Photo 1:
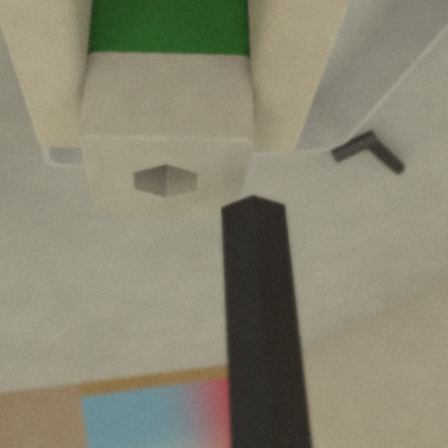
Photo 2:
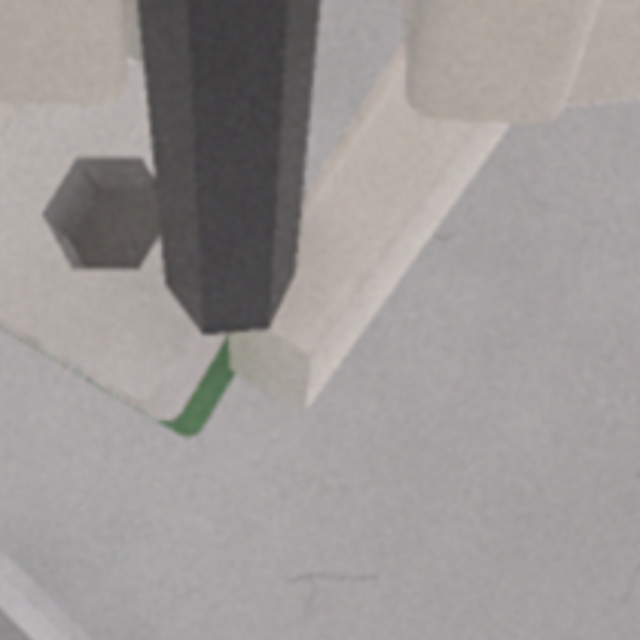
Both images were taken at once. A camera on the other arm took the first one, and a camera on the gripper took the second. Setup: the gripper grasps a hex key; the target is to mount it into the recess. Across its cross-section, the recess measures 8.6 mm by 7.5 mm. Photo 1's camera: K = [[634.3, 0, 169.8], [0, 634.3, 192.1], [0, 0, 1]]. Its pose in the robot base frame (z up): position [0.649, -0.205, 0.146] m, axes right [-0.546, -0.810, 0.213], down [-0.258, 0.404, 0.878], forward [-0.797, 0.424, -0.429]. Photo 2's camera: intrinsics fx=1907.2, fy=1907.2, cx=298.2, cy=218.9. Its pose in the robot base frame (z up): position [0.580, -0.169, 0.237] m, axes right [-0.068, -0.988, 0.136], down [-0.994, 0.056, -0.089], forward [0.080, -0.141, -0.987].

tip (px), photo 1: [252, 213]
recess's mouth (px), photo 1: [166, 181]
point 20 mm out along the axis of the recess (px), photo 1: [162, 357]
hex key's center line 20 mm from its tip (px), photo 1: [265, 386]
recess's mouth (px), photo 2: [107, 213]
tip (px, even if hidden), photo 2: [230, 281]
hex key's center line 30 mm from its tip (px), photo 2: [230, 69]
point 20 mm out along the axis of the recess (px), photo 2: [46, 139]
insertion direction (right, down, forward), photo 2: [0.07, 0.20, 0.98]
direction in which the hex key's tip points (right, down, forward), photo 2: [-0.03, 0.36, 0.93]
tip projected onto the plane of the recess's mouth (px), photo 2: [236, 290]
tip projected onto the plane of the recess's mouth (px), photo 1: [251, 184]
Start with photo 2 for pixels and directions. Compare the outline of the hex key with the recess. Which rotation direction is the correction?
Clockwise
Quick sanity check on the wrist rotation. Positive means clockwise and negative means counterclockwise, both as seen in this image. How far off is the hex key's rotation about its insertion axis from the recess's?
-7°
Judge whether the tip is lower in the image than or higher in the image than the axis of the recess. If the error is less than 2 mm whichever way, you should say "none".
lower
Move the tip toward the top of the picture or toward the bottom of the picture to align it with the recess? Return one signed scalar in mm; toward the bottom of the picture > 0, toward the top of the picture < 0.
-5
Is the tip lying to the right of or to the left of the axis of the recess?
right
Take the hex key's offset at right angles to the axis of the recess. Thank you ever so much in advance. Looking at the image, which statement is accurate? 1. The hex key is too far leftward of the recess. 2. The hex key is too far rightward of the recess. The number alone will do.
2
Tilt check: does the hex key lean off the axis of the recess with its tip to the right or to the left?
left
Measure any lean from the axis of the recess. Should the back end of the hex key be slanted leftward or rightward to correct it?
It should be slanted leftward.
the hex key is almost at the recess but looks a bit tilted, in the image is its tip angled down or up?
its tip is angled down.
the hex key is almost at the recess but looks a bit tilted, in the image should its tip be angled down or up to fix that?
its tip should be angled up.
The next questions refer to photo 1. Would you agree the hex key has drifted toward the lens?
No
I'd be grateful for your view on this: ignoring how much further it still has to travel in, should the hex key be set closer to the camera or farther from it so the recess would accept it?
closer
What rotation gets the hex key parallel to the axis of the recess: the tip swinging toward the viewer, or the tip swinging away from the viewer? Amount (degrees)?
toward, 12 degrees
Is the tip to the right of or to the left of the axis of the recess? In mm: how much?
right, 10 mm
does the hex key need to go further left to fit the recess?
yes
